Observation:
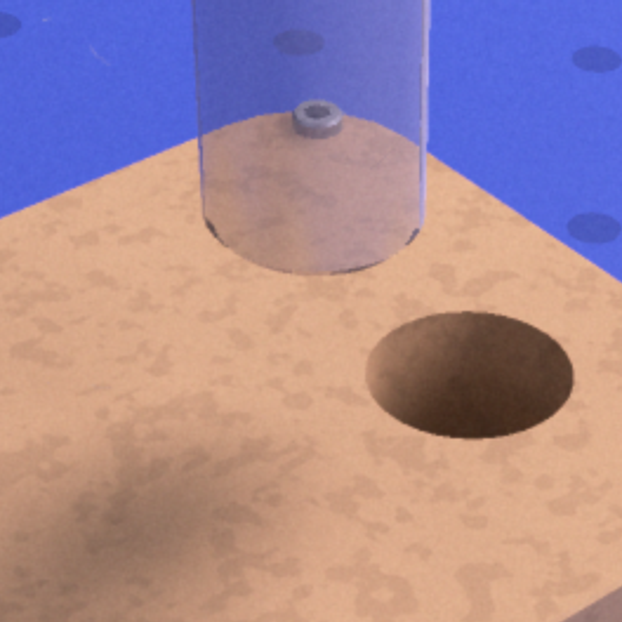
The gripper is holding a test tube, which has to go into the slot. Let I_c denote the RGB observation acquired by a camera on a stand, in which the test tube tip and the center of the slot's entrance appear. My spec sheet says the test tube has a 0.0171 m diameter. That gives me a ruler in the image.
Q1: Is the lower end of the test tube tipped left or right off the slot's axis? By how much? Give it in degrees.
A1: left, 1°

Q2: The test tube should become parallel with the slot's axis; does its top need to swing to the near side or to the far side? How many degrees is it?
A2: near side, 1°

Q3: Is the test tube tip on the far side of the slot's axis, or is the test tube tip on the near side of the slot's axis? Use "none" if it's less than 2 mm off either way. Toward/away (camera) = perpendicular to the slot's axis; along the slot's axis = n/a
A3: near side

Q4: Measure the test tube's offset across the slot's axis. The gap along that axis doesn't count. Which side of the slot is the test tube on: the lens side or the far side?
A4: the lens side

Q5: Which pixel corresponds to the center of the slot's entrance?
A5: (470, 373)

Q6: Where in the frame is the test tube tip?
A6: (314, 219)

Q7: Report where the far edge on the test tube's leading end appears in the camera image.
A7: (315, 165)

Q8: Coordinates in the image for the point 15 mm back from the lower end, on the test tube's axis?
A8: (311, 46)

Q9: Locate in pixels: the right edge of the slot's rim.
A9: (573, 373)

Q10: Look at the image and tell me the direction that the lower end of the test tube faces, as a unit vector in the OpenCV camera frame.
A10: [-0.10, 0.72, 0.69]

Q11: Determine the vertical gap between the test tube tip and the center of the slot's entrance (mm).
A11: 18.9 mm

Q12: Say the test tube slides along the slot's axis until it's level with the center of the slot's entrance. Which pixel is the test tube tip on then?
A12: (321, 411)

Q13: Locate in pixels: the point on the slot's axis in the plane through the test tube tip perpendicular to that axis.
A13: (472, 183)

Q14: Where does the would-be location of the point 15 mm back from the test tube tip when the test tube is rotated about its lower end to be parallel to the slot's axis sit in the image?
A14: (307, 47)
